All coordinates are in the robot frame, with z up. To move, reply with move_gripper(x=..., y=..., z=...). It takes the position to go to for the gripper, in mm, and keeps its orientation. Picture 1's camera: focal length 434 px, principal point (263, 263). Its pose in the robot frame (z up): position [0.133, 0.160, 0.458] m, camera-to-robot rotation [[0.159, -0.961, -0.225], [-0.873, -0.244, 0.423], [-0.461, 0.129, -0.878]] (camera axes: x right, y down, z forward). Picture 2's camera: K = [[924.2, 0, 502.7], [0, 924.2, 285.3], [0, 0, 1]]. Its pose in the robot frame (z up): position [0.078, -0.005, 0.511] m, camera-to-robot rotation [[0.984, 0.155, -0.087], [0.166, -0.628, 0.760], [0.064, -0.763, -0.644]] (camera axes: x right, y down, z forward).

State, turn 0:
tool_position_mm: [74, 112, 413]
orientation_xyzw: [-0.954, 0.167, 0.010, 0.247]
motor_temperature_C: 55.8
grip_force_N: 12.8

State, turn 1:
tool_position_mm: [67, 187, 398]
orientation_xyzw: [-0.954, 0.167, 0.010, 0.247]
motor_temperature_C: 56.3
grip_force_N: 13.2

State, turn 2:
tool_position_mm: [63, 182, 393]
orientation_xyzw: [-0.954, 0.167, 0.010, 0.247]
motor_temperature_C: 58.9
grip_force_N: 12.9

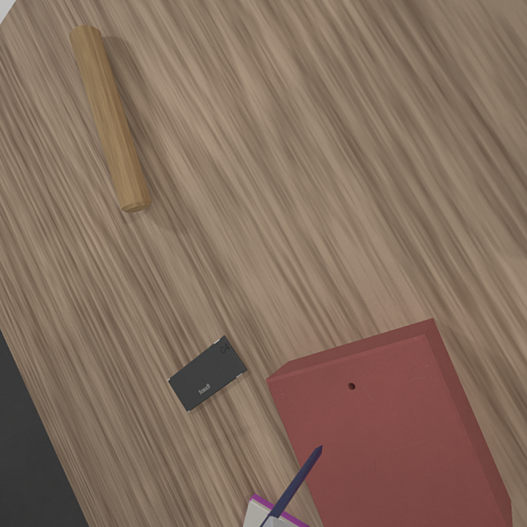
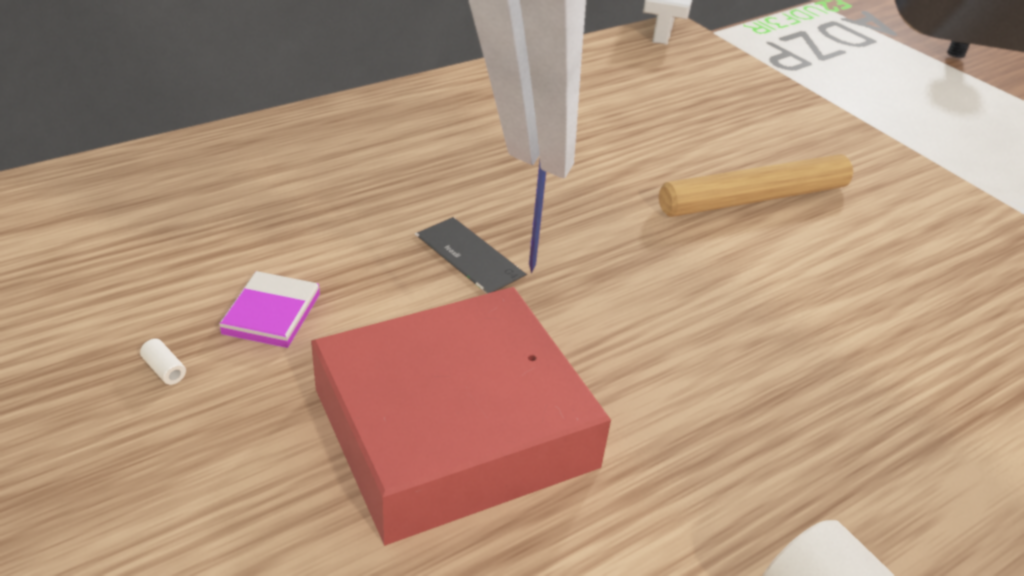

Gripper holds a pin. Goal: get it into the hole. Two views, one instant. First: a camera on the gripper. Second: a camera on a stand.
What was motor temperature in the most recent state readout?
58.9 C

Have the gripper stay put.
move_gripper(x=63, y=182, z=393)
